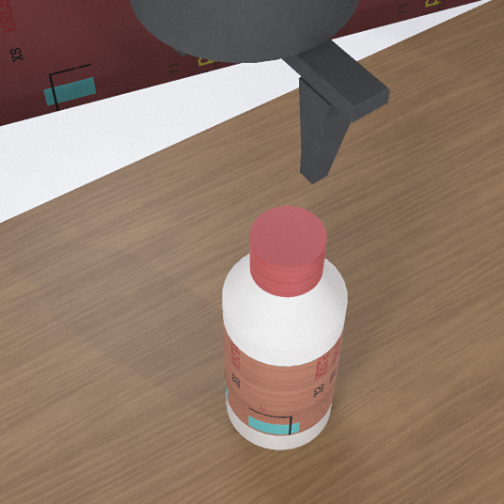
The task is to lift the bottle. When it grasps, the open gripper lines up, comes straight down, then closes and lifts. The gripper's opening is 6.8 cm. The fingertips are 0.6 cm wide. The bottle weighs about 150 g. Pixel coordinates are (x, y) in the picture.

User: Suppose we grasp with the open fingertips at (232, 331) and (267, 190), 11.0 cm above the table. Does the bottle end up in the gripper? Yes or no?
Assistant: No
